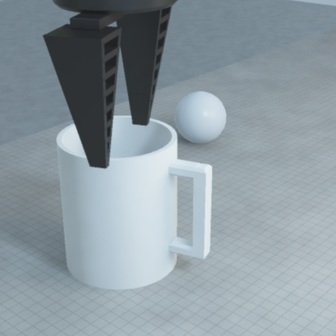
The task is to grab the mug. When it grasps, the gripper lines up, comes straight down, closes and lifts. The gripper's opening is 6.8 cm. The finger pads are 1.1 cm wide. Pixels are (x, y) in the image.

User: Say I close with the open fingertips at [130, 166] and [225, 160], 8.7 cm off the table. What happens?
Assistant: It swings in the fingers, since they grip too far from its center of mass.
